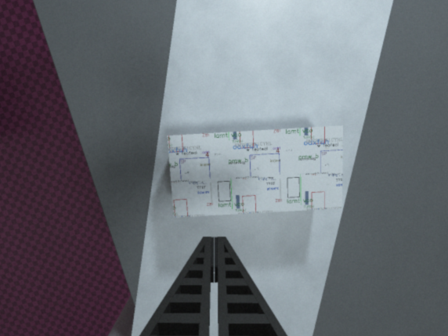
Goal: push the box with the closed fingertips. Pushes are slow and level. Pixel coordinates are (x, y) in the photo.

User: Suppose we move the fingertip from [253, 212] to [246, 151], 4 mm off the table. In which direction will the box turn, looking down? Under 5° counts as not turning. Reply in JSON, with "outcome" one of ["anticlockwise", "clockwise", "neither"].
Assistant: {"outcome": "neither"}
